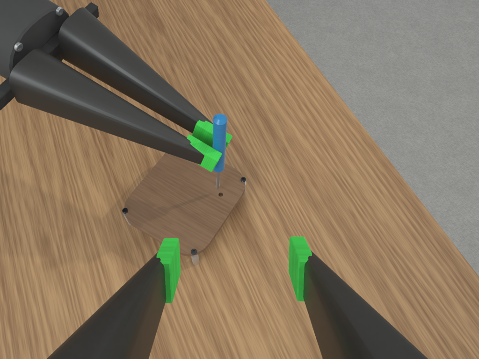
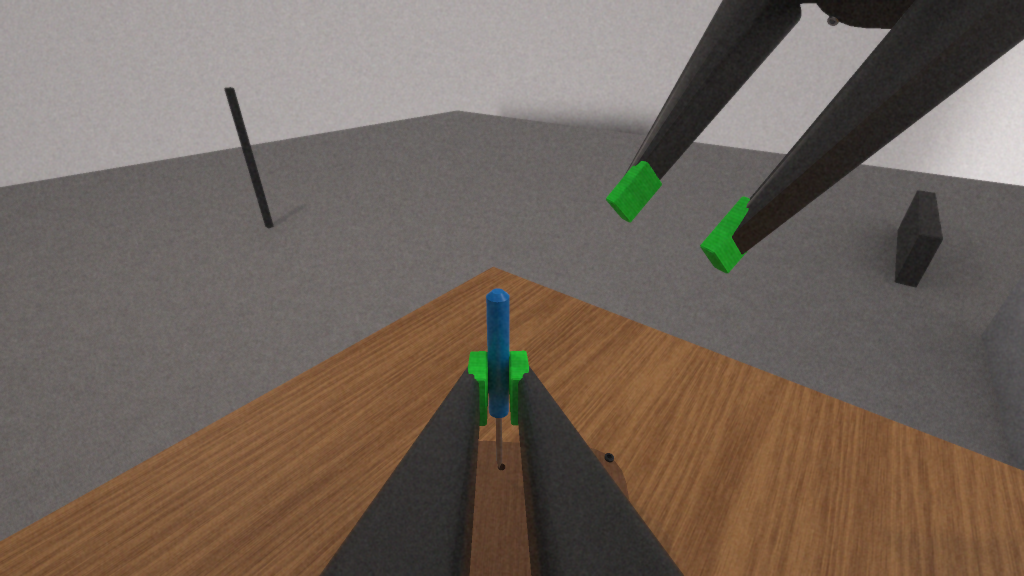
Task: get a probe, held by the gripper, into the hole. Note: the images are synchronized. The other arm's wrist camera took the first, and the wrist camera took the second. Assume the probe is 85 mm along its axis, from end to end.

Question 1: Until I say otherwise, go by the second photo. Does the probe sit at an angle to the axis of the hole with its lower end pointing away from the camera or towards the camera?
Towards
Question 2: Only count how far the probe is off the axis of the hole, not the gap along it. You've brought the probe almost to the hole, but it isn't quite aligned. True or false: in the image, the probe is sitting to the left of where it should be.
True
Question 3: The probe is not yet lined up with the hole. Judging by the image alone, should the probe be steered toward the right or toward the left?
Toward the right
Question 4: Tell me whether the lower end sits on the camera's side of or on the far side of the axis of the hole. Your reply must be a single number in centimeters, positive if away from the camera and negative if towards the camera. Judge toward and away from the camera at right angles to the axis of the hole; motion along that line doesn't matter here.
-0.30
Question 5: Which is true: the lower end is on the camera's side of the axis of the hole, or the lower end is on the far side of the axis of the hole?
Camera's side
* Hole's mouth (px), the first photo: (220, 194)
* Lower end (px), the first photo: (217, 189)
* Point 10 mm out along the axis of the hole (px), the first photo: (220, 188)
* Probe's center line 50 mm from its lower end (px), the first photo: (218, 152)
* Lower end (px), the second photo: (499, 467)
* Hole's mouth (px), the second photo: (501, 467)
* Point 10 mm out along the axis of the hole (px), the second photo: (501, 451)
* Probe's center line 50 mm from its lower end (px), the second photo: (498, 374)
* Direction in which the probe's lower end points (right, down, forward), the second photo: [0.00, 0.88, 0.47]
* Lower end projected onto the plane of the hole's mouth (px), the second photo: (499, 473)
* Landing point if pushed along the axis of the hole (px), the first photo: (217, 192)
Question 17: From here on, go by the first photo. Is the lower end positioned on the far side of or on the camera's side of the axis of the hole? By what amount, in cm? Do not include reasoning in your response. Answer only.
Far side, 0.23 cm
